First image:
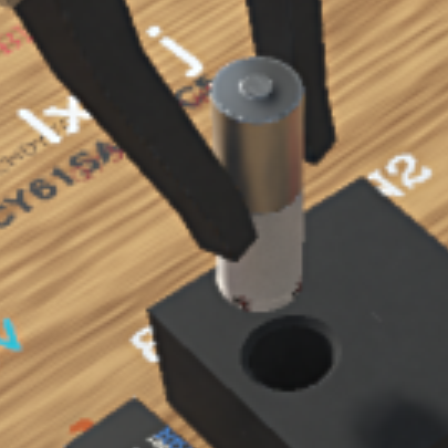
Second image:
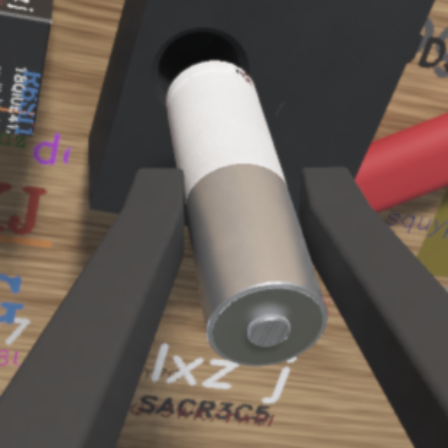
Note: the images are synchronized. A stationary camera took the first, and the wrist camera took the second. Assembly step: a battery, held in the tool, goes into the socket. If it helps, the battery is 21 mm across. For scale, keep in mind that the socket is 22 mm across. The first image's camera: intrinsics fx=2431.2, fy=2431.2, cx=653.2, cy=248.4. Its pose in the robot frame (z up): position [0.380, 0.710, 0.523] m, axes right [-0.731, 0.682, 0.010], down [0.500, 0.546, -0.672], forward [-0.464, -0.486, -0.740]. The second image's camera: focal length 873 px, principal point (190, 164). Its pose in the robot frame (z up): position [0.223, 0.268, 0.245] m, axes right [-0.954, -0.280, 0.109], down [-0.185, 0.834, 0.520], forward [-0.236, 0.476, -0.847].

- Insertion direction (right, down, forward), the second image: [-0.11, -0.52, 0.85]
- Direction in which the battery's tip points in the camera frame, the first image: [-0.11, 0.63, 0.77]

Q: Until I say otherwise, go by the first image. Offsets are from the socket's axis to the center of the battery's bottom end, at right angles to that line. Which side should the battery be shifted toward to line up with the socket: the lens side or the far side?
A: the lens side
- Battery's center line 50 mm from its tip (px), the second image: (247, 246)
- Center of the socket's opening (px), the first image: (290, 353)

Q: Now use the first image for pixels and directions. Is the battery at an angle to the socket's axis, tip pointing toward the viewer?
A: No
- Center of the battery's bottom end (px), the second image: (210, 99)
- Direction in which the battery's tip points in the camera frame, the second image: [-0.12, -0.61, 0.78]
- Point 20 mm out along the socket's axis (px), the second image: (210, 109)

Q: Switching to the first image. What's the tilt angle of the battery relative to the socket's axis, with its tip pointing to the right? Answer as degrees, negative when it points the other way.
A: -5
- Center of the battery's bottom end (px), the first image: (260, 279)
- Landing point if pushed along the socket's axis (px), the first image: (271, 346)
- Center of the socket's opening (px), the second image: (200, 73)
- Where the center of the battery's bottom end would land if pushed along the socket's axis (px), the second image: (197, 53)

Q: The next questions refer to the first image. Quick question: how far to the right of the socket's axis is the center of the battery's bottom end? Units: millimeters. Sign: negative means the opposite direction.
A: -4.6

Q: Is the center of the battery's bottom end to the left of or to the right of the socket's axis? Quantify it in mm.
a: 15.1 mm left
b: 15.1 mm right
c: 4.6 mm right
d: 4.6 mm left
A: d
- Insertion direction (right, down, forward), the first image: [-0.01, 0.67, 0.74]
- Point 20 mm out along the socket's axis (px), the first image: (282, 302)
